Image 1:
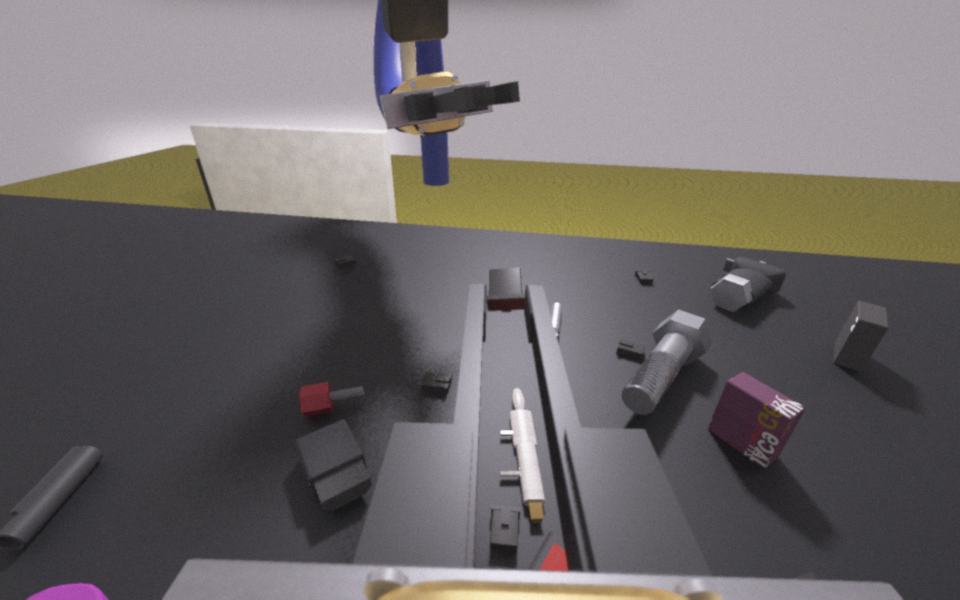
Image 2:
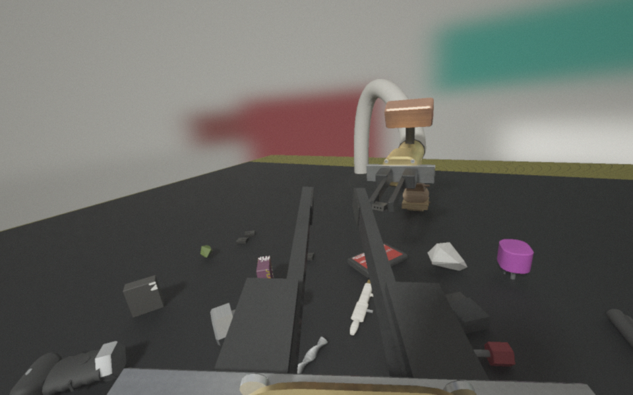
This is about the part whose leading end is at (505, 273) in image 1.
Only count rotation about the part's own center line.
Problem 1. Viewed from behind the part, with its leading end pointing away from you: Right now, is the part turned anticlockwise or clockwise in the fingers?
Anticlockwise
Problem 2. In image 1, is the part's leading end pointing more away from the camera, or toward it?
Away
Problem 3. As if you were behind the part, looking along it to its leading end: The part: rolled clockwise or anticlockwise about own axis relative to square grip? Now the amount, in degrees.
6° anticlockwise
